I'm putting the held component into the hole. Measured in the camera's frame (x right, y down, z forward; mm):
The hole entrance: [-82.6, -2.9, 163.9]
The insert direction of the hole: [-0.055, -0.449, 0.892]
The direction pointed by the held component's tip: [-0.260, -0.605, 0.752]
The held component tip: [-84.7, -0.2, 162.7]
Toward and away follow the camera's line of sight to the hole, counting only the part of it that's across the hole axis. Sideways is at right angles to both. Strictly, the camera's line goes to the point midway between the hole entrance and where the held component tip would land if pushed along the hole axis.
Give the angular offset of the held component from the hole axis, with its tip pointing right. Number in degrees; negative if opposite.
-17
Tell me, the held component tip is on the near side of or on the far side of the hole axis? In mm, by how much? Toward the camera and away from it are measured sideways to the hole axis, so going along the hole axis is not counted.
3 mm to the far side
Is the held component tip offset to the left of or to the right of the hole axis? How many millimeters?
0 mm
